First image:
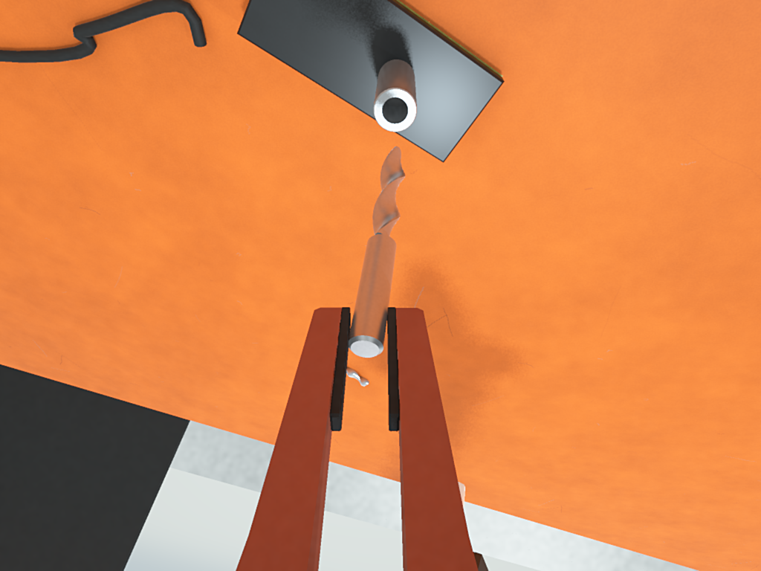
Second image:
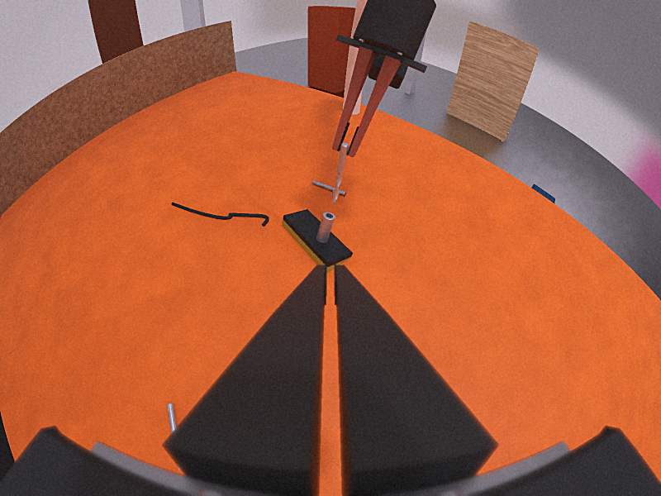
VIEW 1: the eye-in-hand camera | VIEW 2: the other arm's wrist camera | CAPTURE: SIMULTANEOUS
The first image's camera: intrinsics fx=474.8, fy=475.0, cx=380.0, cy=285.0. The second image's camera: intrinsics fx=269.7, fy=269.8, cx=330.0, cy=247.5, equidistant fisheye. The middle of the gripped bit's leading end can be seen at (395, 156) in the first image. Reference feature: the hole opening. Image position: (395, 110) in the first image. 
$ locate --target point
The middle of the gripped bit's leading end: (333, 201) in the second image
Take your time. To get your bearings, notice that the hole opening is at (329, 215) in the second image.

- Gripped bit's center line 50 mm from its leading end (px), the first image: (378, 266)
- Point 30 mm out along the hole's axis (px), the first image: (393, 144)
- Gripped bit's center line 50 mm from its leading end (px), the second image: (341, 165)
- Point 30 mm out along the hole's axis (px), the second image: (335, 195)
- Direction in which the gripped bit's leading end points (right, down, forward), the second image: [-0.14, 0.65, 0.74]
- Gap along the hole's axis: 0.0246 m
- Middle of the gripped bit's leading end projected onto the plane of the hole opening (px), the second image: (328, 218)
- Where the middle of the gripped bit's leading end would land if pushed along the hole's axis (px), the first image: (396, 128)
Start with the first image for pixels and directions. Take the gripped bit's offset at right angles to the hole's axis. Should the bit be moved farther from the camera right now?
No
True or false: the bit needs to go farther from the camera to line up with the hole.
False
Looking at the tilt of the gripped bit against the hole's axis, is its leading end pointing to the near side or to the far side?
Near side
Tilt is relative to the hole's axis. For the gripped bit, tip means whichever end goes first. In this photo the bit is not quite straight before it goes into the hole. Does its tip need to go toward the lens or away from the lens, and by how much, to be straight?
Away from the lens, 8.7°
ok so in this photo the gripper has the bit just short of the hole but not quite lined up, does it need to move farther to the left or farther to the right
farther to the left
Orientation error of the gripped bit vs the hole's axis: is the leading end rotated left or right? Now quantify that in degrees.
Right, 4.0°
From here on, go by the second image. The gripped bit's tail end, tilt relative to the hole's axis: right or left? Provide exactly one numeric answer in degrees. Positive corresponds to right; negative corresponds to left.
-5.3
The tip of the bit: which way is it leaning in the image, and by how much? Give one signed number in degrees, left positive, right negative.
-5.3°
